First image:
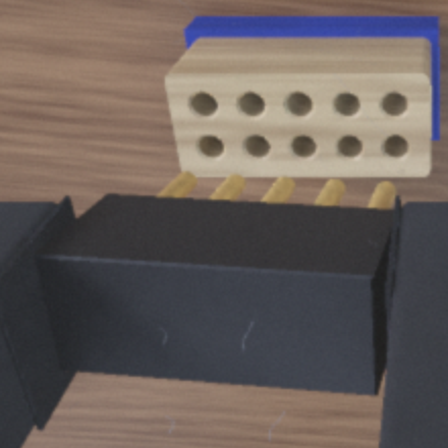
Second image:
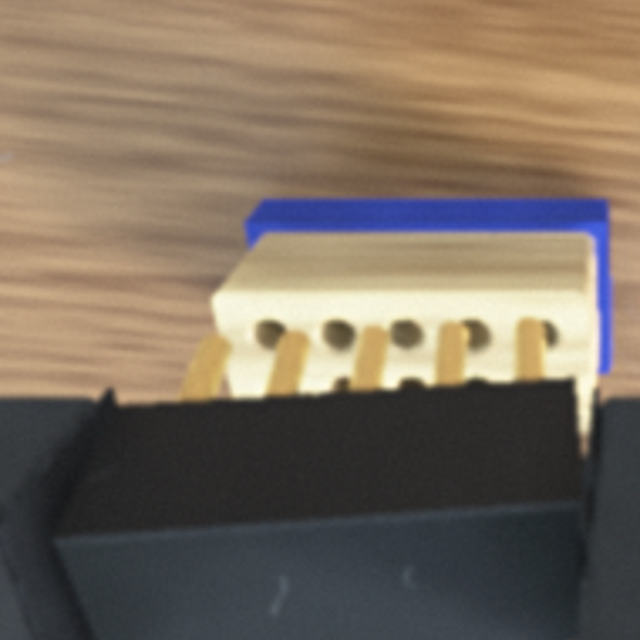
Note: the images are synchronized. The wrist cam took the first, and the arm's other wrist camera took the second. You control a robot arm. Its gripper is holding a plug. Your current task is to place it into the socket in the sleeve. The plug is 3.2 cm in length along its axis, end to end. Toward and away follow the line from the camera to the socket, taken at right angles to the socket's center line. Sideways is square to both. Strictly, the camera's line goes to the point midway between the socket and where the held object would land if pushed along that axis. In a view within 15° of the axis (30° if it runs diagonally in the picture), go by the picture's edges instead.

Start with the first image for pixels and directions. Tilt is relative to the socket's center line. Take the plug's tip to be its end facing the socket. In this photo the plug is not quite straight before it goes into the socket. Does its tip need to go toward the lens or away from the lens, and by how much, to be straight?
Toward the lens, 3°
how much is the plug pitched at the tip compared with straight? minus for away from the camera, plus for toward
-3°
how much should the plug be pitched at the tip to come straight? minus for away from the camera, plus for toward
+3°
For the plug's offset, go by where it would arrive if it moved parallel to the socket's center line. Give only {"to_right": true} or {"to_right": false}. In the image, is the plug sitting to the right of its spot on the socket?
{"to_right": true}
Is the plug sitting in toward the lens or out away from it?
out
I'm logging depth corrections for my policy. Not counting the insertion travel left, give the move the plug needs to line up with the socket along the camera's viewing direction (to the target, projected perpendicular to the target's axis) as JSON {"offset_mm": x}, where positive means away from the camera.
{"offset_mm": -7.3}
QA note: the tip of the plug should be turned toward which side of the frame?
Left
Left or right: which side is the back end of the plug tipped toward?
Left
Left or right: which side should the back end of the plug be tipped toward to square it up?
Right
